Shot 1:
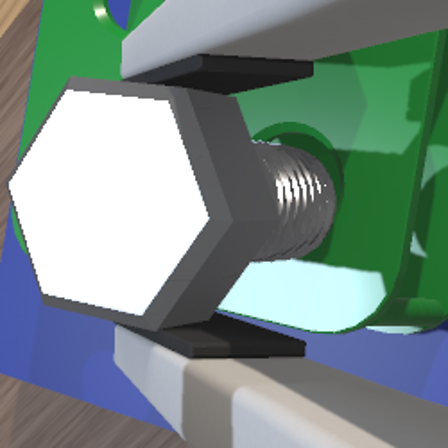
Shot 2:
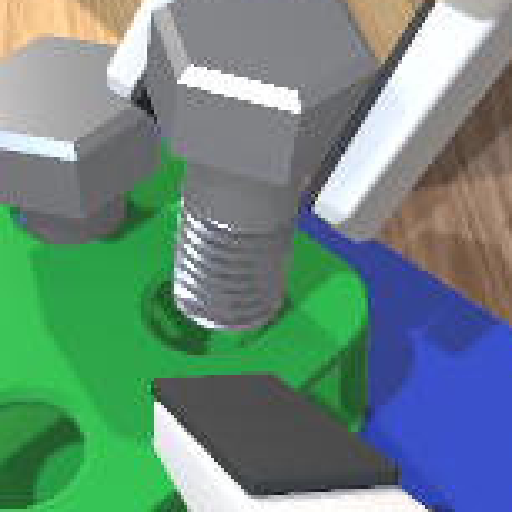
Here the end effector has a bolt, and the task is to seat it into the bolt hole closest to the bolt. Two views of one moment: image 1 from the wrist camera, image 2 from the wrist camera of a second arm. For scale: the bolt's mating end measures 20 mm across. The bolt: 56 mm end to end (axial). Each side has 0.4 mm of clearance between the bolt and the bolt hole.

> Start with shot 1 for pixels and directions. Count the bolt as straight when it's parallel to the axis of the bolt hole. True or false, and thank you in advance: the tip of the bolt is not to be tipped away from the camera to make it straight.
True

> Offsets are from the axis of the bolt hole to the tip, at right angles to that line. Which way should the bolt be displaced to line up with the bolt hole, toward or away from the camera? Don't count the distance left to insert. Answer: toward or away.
away

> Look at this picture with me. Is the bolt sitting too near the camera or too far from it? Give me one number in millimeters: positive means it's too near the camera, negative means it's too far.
+2 mm

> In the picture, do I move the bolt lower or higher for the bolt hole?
Move it higher in the picture.

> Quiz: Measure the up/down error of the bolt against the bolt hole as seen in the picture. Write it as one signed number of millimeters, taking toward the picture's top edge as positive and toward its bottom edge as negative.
-2 mm

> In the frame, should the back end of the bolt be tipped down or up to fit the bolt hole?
up

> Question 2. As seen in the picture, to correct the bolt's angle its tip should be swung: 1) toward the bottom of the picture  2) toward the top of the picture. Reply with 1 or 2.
1
